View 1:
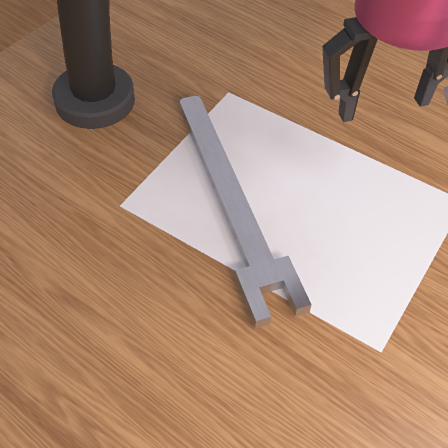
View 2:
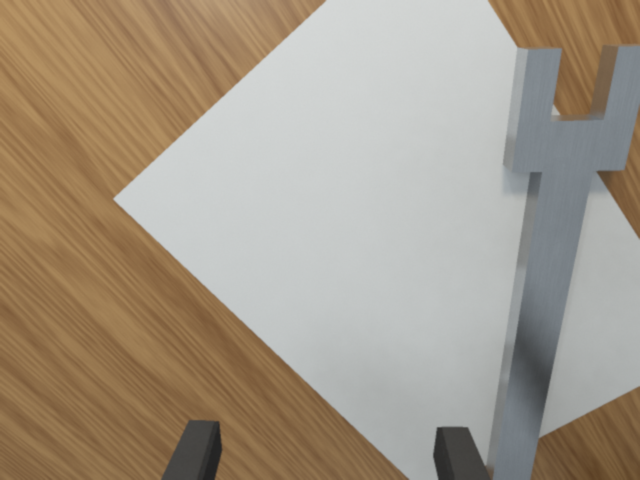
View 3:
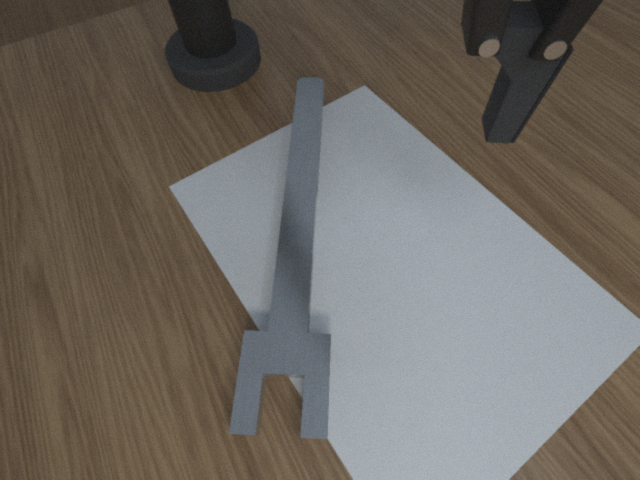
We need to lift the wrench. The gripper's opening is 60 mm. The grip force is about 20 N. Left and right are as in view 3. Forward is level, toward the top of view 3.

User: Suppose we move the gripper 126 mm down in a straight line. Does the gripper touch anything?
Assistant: No.
